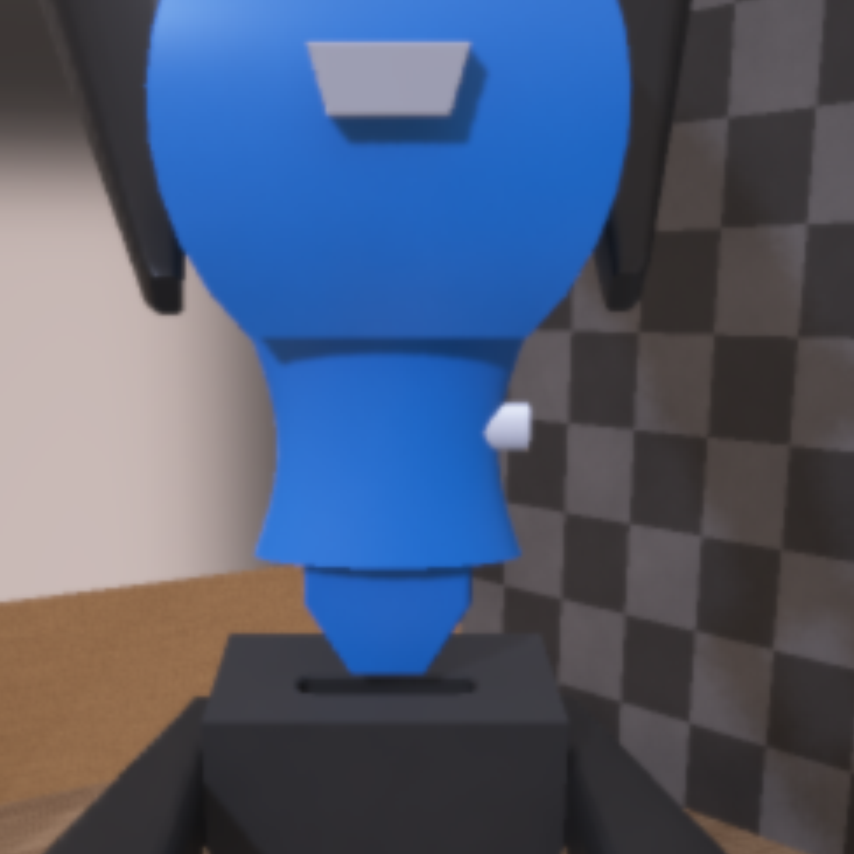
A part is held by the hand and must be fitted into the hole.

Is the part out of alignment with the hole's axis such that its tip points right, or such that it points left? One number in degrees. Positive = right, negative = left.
0
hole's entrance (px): [386, 683]
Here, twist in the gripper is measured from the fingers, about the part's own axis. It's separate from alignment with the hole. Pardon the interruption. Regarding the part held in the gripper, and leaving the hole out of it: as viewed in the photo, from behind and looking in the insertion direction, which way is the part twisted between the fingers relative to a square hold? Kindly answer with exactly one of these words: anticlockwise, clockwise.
clockwise
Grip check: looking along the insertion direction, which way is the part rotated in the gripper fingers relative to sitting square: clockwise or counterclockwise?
Clockwise
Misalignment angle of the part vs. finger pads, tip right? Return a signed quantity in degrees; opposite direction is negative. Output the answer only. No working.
0
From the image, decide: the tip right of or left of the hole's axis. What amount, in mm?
right, 0.1 mm
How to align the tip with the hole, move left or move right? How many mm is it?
left, 0.1 mm
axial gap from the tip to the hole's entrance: 1.5 mm
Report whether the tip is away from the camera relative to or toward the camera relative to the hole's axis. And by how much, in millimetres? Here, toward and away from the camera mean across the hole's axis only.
toward, 0.4 mm
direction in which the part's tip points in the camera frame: [0.00, 0.93, 0.36]
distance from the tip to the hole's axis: 0.4 mm
